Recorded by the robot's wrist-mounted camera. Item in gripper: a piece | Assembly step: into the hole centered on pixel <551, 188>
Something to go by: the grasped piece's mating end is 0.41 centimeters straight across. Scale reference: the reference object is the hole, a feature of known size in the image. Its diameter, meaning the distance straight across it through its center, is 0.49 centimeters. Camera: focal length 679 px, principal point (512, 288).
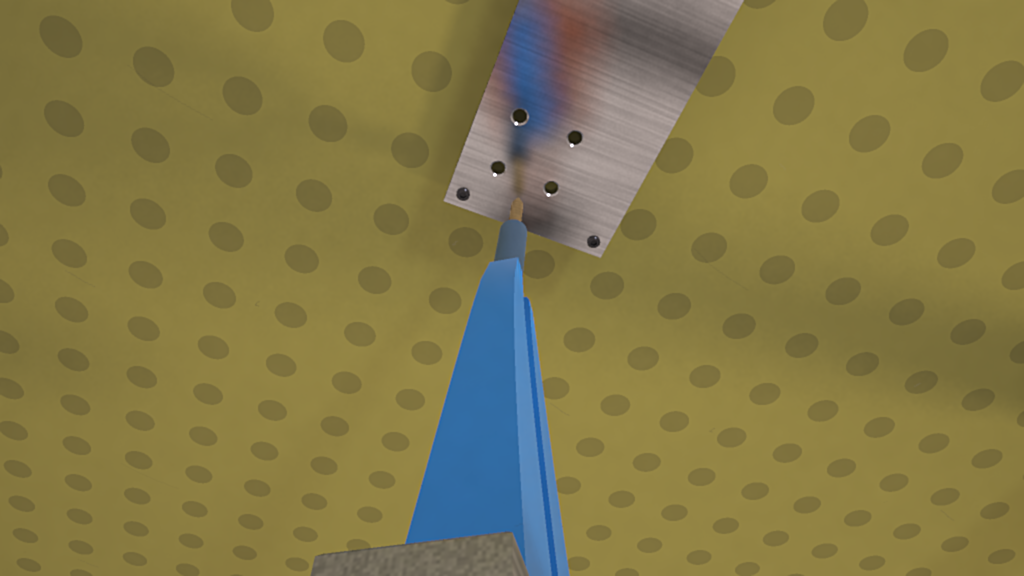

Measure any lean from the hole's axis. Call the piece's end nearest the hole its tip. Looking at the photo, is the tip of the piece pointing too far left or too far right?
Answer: It's pointing too far right.
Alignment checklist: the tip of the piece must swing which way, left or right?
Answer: left
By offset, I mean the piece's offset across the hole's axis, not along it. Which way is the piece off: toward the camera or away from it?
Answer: Away from the camera, 3.6 mm.
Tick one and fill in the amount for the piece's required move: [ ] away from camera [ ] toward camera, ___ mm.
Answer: Toward camera, 3.6 mm
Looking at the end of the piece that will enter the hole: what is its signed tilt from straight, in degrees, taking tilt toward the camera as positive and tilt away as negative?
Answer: -4°
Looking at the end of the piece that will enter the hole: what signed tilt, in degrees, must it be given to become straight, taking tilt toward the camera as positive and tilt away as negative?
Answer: 4°
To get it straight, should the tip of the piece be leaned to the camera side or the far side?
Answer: Lean it 4° to the camera side.
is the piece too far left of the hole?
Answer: yes
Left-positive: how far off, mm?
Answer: 11.6 mm
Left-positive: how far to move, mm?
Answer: -11.6 mm
